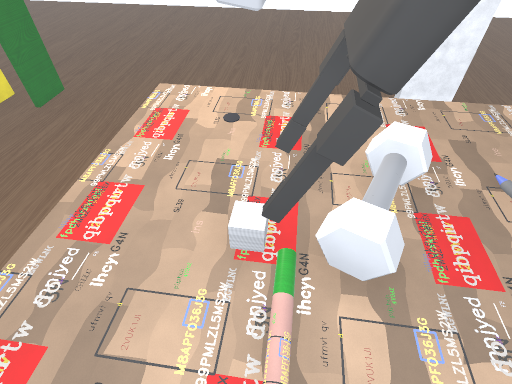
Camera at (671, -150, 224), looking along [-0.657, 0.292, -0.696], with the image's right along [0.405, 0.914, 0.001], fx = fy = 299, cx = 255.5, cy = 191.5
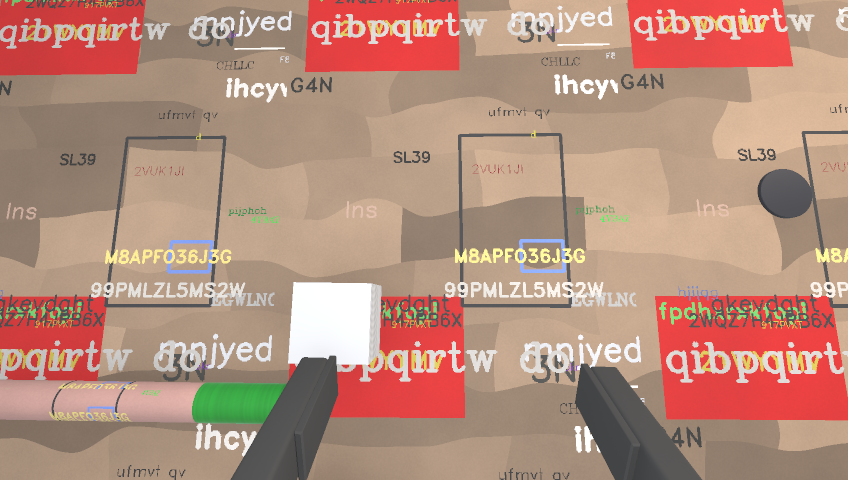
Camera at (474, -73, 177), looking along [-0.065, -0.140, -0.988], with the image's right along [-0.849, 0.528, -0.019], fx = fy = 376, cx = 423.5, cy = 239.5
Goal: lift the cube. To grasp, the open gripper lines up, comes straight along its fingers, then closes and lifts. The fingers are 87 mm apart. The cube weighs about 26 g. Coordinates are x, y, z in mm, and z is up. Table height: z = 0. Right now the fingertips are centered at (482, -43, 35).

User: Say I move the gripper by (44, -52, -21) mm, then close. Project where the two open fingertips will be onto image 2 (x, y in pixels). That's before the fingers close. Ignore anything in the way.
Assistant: (202, 313) and (402, 319)

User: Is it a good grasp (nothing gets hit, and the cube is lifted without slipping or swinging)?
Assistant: Yes

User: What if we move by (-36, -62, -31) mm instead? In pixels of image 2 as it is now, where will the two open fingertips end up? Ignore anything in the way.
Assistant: (354, 204) and (538, 209)

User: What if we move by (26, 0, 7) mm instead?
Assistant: (267, 421) and (521, 430)

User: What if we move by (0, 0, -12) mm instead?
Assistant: (345, 368) and (565, 375)
